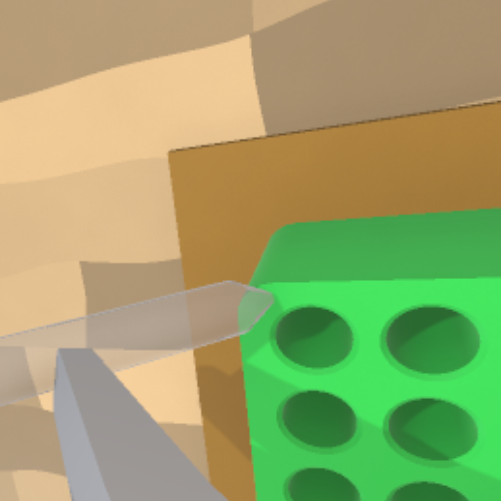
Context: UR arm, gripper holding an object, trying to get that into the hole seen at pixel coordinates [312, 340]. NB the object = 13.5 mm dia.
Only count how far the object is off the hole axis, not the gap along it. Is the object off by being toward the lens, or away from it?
Toward the lens, 8.9 mm.

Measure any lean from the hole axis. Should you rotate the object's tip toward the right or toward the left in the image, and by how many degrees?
Toward the left, 33°

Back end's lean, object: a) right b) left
b

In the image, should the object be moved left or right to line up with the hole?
Right
